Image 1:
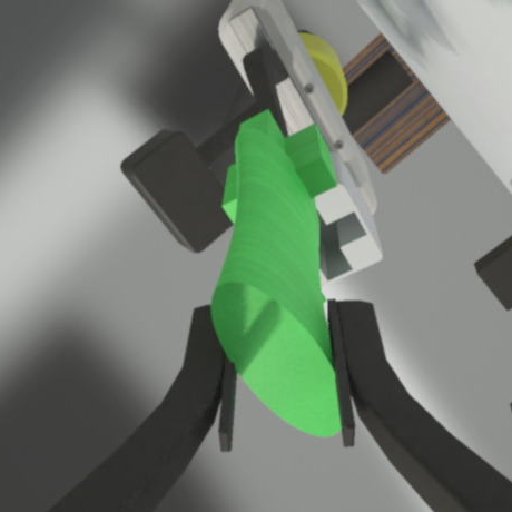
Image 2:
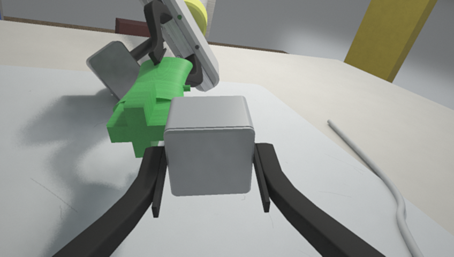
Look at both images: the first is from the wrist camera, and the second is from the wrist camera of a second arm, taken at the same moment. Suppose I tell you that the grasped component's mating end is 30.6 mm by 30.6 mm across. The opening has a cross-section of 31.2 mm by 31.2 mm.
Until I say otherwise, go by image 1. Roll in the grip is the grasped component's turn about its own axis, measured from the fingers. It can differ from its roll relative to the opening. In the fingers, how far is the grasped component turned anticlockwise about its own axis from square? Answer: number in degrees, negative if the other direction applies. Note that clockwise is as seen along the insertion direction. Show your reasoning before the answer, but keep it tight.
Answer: Across its tip, its midline runs from (238, 177) to (320, 136)
Square in the fingers, that would run from (232, 158) to (324, 156)
So it's rolled about 27° anticlockwise
Final answer: 27
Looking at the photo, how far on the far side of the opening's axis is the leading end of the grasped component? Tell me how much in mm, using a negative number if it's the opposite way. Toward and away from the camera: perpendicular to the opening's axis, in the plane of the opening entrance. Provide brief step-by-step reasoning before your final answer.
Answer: Image 1: tip at (278, 157), opening at (320, 242)
Image 2: tip at (139, 134), opening at (209, 127)
Let g be the gap along the axis, d the offset away from image 1's camera, and s the offset to the right in image 1
s ≈ -12.7 mm
In image 1 it looks -27.9 mm out along the axis: 0.5 g + 0.86 d + 0.06 s = -27.9
In image 2 it looks -34.1 mm across the axis (right is positive): 0.89 d + 0.45 s = -34.1
Solving: g = 0.6 mm, d = -31.9 mm
Final answer: -31.9
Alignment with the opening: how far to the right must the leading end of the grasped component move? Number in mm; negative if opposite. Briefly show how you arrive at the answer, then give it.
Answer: Tip at (278, 157), opening at (320, 242)
Gap along the axis ≈ 0.5 mm
Pushed straight in, it lands at (278, 156)
Its miss has a component of 38.4 px to the left
Scale that way ≈ 3.03 px/mm
Offset = 38.4 / 3.03 = 12.7 mm
Final answer: 12.7
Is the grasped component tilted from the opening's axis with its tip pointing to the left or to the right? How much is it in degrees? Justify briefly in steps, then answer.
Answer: Tip at (278, 157)
50 mm back along its center line: (280, 236)
If it were straight, that would be at (275, 234)
The difference has a component of 5.1 px to the right
At about 4.15 px/mm, that's 5.1 / 4.15 = 1.2 mm
Its rear end leans asin(1.2 / 50) = 1° that way, so its tip points to the left
Final answer: Left, 1°
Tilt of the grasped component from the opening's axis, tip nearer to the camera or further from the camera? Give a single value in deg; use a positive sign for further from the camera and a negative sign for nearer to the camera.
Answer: -1
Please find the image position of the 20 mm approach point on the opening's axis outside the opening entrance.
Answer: (323, 274)
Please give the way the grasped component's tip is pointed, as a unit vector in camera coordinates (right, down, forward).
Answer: [-0.05, -0.55, 0.84]
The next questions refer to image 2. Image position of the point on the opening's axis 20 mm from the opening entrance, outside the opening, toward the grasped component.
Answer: (209, 107)
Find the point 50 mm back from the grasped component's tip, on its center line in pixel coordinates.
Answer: (156, 90)
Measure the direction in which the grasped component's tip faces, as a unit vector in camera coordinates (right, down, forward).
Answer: [0.05, 0.54, -0.84]
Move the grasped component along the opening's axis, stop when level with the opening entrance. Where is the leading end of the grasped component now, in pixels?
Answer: (139, 134)
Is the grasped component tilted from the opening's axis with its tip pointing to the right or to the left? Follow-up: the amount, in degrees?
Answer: Left, 1°
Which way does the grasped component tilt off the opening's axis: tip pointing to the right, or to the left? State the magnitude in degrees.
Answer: Left, 1°
